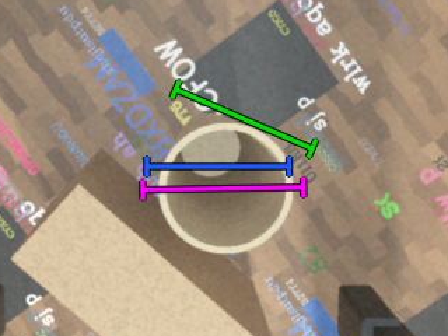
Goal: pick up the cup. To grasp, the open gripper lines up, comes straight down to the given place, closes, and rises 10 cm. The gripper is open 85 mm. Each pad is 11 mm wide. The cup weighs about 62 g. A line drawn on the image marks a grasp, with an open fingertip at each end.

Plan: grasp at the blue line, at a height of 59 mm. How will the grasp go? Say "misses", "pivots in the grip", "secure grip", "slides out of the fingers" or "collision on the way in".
secure grip
